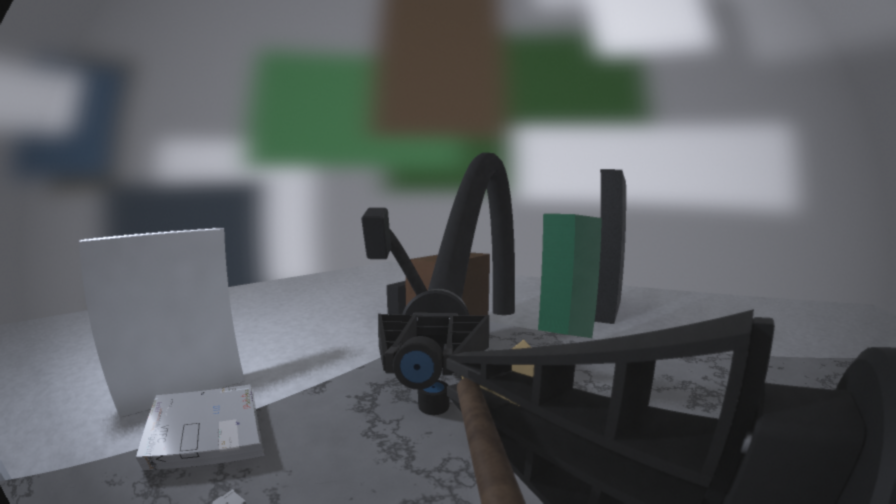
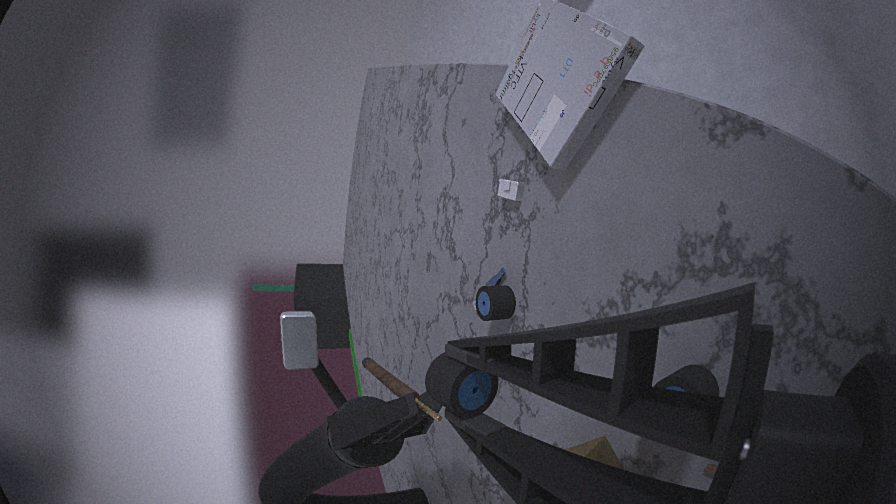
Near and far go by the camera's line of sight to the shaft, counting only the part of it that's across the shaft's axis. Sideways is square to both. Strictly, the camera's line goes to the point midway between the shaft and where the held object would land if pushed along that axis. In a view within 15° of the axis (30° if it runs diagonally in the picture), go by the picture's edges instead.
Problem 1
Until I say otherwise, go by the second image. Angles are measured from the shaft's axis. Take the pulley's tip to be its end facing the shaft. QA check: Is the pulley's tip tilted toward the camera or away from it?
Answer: The tip is tilted 6° toward the camera.
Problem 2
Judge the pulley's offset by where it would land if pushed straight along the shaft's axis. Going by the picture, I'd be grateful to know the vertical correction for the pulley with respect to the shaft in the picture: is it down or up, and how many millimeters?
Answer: Down, 21 mm
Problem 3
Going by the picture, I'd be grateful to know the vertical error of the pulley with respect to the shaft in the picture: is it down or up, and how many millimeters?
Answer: Up, 21 mm
